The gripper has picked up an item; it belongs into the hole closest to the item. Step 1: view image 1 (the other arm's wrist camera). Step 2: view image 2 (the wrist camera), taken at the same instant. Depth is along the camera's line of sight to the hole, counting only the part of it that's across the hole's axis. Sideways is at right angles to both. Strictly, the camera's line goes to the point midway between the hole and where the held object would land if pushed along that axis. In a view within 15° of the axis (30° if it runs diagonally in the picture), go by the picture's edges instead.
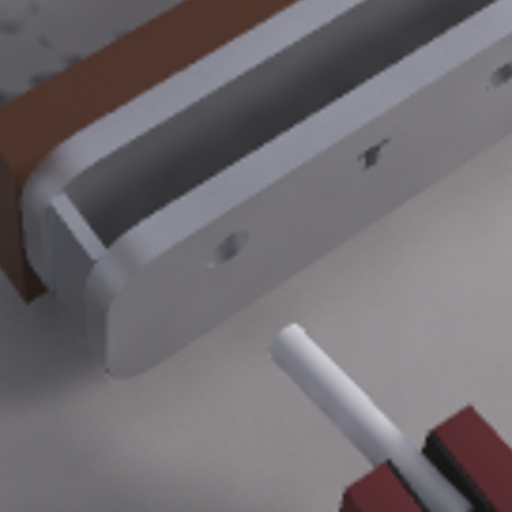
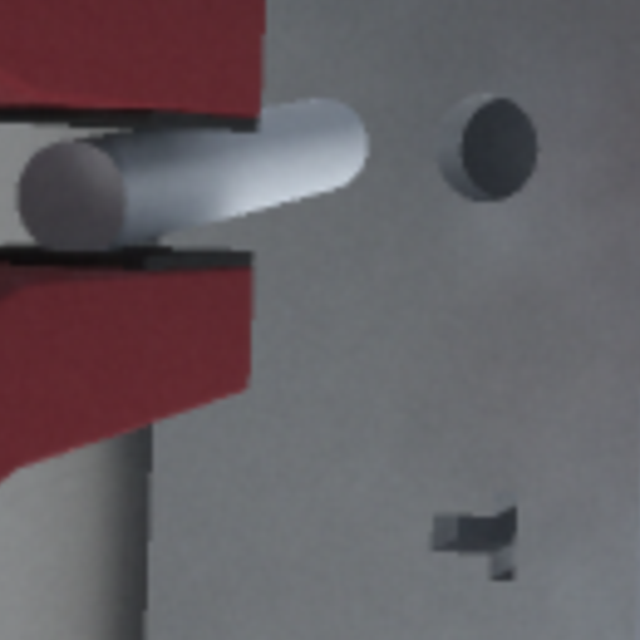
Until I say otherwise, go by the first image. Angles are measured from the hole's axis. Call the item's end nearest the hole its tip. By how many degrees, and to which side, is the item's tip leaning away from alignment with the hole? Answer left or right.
5 degrees, left

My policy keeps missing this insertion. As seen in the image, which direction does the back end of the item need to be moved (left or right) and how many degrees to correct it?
Left, 5 degrees

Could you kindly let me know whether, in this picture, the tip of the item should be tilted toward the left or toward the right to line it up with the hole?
The tip should be tilted toward the right.

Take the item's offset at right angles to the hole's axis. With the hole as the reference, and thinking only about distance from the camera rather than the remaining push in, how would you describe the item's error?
Further from the camera than the target

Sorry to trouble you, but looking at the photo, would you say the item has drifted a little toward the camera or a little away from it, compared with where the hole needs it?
away

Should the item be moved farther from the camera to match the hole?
No

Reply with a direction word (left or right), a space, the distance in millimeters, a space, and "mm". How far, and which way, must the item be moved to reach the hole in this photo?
right 2.6 mm

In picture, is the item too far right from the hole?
No

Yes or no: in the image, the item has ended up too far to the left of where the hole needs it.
Yes
